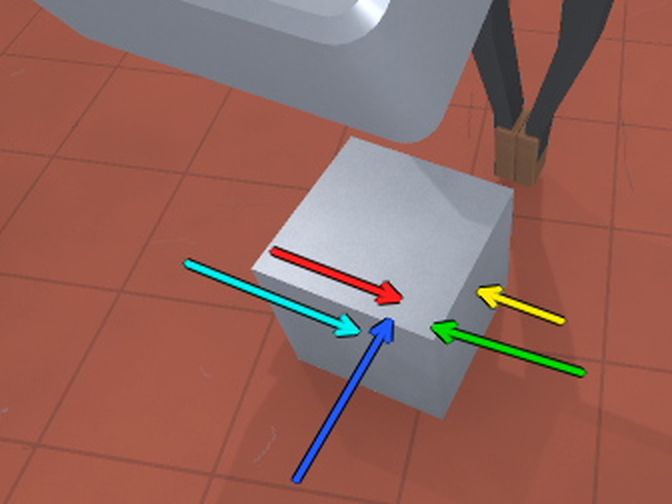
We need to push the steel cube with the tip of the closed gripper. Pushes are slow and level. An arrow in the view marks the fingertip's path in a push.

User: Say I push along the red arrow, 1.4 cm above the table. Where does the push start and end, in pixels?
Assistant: From (273, 251) to (397, 298)

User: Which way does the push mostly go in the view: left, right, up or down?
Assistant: right

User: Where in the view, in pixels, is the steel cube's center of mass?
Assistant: (397, 280)

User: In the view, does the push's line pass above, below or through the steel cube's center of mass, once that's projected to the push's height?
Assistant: Through it

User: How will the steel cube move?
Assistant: It slides along with almost no turn.
